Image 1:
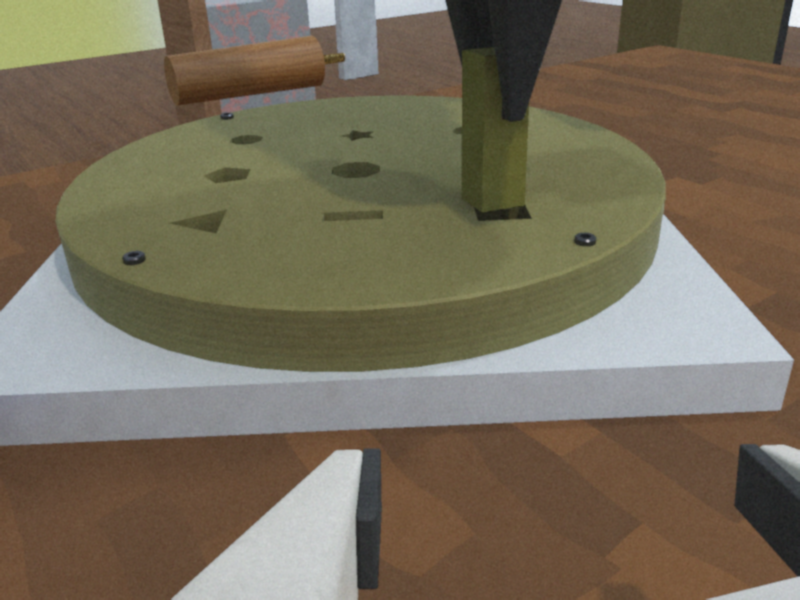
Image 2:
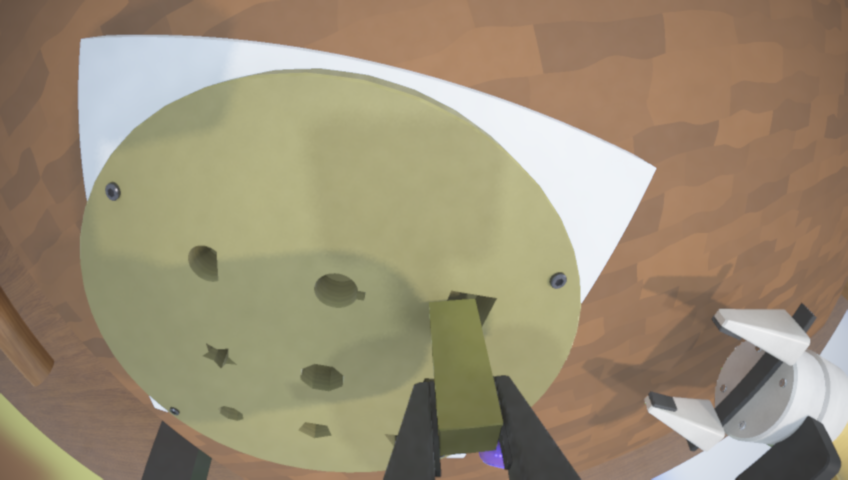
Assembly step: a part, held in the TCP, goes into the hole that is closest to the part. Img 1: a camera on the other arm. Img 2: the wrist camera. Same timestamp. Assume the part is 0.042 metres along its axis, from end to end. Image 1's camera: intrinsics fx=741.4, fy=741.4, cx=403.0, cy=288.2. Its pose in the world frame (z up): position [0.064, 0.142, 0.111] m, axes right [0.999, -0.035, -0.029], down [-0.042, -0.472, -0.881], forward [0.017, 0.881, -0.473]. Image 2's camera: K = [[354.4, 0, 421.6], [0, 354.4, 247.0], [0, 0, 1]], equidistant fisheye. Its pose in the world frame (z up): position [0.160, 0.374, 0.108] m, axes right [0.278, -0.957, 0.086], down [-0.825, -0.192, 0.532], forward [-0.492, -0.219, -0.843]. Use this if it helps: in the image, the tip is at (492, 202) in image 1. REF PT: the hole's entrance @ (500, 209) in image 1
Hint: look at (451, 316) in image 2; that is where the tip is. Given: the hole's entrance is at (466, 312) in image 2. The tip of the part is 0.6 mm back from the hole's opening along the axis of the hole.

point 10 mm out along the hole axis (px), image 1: (502, 175)
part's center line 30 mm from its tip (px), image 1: (495, 96)
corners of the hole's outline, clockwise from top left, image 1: (471, 201), (522, 199), (532, 218), (477, 221)
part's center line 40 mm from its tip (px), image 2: (468, 435)
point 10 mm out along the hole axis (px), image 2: (472, 336)
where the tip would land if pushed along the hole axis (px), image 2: (451, 315)
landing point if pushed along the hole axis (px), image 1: (492, 204)
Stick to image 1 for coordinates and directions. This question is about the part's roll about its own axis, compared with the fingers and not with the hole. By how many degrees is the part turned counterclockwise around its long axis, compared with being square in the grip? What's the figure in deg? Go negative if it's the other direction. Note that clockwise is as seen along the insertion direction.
0
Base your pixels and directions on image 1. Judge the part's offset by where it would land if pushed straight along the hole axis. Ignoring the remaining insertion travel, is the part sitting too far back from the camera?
Yes.
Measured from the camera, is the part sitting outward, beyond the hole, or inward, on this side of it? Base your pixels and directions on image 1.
Outward
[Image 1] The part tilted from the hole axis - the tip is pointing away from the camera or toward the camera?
toward
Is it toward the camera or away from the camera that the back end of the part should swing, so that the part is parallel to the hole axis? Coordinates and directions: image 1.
toward
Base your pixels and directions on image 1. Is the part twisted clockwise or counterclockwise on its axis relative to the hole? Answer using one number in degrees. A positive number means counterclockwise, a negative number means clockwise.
19
